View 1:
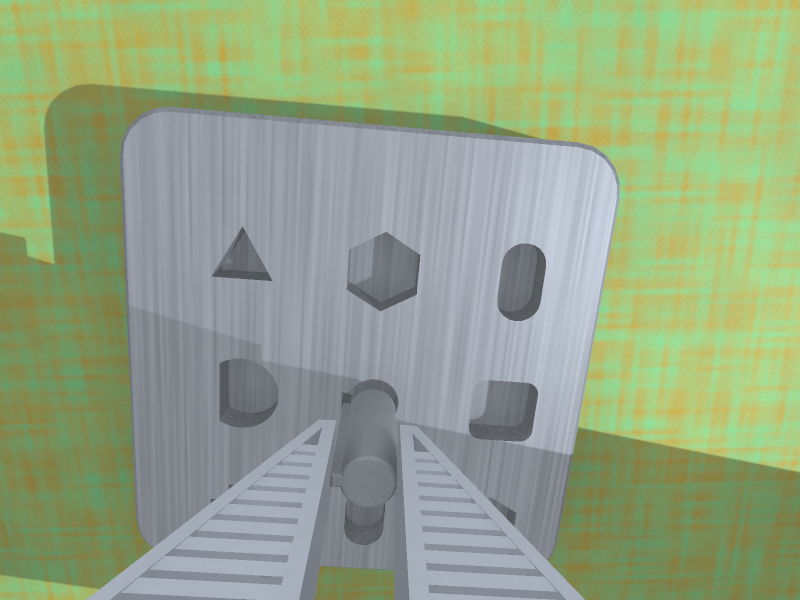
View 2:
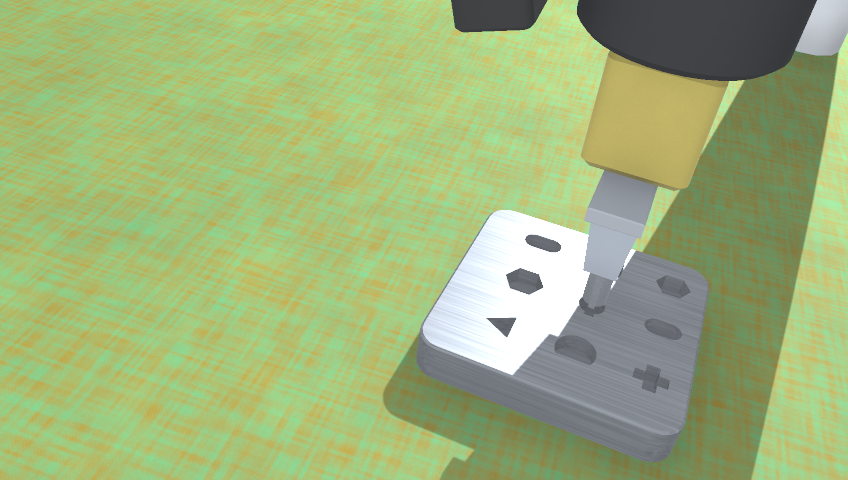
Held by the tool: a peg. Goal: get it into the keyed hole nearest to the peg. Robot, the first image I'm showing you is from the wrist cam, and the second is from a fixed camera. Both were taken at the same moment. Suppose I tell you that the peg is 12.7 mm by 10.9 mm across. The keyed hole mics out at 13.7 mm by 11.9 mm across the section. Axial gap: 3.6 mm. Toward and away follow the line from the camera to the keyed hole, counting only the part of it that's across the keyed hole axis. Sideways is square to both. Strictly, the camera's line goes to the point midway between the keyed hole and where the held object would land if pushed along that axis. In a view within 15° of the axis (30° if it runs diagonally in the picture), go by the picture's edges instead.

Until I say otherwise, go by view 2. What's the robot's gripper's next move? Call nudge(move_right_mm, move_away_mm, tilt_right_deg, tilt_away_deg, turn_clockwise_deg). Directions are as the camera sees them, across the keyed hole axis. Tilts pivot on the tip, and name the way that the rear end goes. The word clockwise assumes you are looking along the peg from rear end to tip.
nudge(-0.1, 0.0, 0, 0, 0)
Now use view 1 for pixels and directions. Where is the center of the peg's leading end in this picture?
[372, 409]
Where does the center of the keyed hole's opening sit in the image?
[373, 402]
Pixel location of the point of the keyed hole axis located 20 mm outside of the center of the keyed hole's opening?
[370, 443]
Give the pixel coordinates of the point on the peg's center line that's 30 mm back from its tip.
[368, 480]
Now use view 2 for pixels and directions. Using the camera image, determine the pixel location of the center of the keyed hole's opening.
[592, 304]
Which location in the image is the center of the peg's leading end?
[594, 299]
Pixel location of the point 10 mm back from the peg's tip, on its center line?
[599, 283]
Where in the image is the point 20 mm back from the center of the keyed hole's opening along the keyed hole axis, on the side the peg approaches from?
[602, 272]
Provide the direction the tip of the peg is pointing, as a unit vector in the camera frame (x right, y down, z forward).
[-0.10, 0.77, 0.63]
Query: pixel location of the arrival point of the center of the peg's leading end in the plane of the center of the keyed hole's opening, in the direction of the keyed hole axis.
[592, 304]
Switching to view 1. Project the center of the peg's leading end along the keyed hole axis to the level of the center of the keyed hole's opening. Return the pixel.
[373, 402]
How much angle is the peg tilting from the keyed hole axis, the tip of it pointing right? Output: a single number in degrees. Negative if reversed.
0
